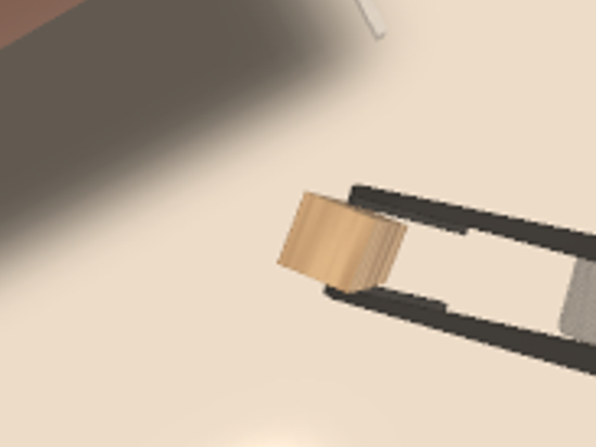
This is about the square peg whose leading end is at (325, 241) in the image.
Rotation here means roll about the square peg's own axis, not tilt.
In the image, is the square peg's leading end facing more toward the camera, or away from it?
Toward
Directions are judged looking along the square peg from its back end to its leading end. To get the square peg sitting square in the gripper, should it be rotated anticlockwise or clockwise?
Clockwise
